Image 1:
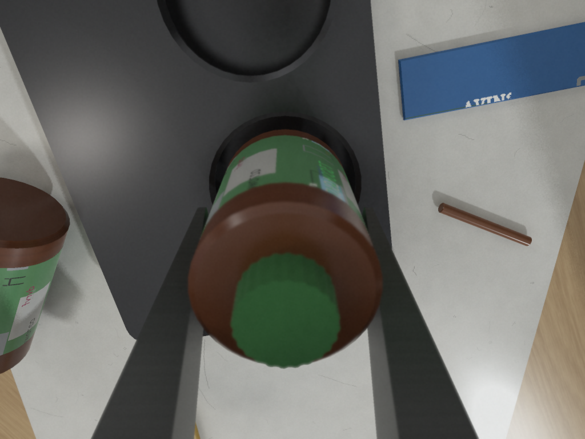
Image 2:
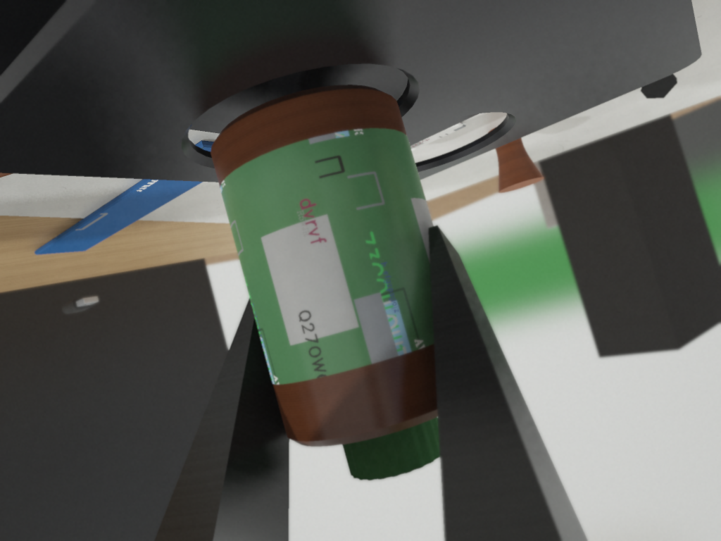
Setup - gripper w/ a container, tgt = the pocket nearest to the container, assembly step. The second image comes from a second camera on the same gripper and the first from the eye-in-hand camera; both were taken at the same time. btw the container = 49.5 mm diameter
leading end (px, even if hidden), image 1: (285, 188)
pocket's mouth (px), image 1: (285, 188)
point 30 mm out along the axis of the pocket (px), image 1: (285, 219)
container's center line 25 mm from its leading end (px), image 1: (285, 213)
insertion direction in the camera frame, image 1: [-0.01, -0.42, 0.91]
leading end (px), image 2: (304, 127)
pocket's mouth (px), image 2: (303, 126)
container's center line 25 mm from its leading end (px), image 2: (330, 219)
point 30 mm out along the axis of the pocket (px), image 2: (334, 236)
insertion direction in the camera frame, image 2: [-0.27, -0.96, 0.07]
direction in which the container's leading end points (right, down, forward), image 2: [-0.27, -0.96, 0.06]
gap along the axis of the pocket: 0.0 cm
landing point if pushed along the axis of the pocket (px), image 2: (304, 126)
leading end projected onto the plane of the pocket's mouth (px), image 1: (285, 188)
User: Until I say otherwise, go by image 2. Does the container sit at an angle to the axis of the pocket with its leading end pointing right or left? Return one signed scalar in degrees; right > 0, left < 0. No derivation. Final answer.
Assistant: 0
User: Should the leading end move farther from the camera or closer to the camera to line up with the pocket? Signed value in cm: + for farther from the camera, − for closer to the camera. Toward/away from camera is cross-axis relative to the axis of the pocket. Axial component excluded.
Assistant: 0.0
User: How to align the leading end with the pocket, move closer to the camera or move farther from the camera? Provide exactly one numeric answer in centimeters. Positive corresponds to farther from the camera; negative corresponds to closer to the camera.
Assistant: 0.0
